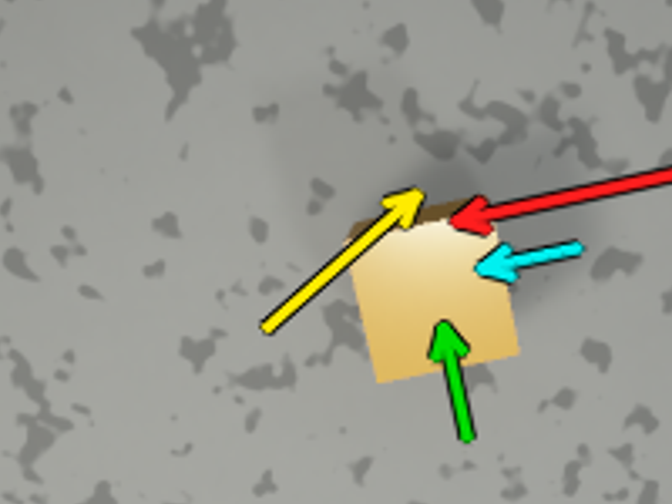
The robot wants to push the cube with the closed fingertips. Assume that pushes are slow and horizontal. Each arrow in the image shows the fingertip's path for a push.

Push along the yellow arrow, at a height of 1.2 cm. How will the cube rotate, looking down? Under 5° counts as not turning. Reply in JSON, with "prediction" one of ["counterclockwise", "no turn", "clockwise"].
{"prediction": "clockwise"}
